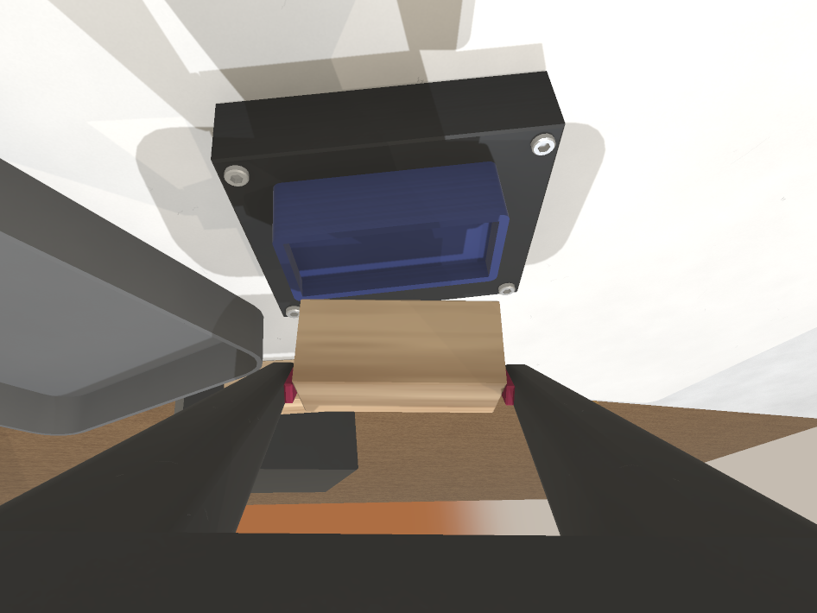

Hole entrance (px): (394, 261)
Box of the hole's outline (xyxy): [282, 221, 499, 296]
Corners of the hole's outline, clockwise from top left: (282, 244), (499, 221), (488, 276), (302, 296)
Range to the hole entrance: 16.5 cm
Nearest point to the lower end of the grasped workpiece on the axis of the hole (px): (399, 309)
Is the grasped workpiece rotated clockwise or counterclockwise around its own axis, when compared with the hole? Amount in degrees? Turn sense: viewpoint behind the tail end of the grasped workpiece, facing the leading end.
Clockwise, 2°
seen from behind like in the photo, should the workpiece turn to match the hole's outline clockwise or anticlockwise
anticlockwise
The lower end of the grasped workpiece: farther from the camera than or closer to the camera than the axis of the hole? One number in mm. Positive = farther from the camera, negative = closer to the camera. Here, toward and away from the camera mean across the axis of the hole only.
5.4
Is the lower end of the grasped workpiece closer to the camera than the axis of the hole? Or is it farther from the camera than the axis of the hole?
Farther
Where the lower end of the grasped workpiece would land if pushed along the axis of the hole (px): (394, 271)
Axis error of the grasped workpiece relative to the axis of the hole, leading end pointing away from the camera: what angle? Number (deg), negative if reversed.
0
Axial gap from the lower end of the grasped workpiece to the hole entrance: 16.4 mm
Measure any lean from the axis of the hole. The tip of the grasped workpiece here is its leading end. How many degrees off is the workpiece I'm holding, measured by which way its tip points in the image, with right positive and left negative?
6°
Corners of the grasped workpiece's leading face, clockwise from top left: (302, 299), (497, 300), (486, 335), (313, 334)
